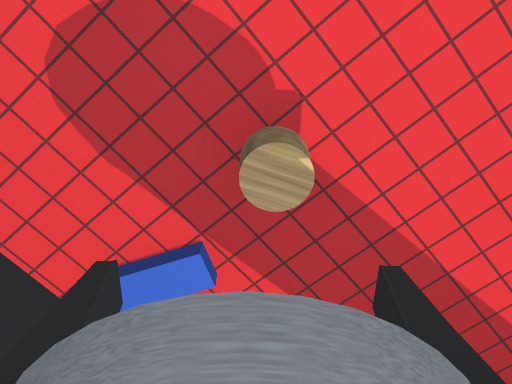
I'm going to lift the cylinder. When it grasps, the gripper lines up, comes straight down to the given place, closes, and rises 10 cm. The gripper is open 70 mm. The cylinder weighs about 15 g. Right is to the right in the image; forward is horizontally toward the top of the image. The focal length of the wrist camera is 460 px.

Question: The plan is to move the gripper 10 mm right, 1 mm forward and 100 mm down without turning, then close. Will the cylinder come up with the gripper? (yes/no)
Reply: yes

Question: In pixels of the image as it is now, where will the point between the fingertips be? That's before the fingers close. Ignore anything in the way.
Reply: [272, 151]

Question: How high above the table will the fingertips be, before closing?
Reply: 19 mm

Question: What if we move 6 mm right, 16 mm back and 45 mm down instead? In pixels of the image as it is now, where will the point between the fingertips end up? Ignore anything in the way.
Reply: [267, 245]

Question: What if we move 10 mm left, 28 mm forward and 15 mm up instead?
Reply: [199, 223]
